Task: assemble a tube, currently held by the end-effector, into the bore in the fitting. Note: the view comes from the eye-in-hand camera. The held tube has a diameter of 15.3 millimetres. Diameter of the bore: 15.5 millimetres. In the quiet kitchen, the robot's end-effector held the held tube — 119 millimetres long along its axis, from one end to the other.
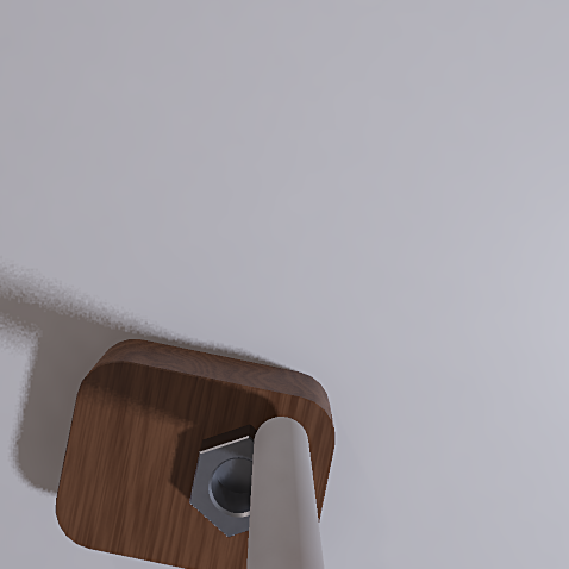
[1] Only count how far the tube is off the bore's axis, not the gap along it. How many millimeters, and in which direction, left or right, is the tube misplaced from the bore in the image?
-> 11 mm, right
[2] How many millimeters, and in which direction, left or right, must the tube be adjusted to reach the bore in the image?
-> 11 mm, left
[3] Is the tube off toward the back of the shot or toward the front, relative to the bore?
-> Toward the front
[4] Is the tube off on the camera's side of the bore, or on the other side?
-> the camera's side
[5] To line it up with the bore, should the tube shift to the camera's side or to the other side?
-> the other side
